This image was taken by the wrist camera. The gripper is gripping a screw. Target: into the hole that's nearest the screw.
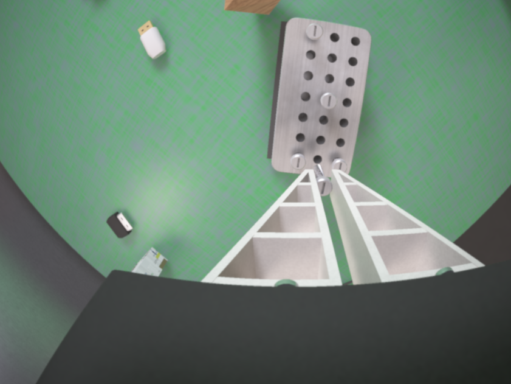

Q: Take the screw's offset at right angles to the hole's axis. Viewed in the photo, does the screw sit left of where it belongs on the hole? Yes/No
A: Yes
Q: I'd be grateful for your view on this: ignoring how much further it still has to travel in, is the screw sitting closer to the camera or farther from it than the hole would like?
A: closer
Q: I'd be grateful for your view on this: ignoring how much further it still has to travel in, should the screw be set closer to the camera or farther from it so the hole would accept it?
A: farther
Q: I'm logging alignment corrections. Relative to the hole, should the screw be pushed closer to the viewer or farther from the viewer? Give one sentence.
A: It should be pushed farther from the viewer.
